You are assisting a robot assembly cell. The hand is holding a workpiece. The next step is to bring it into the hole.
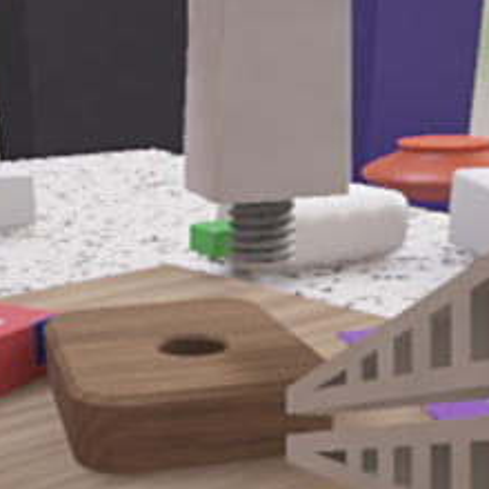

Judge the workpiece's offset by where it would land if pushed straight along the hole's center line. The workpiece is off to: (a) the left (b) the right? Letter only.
b

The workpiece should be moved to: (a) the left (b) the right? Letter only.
a
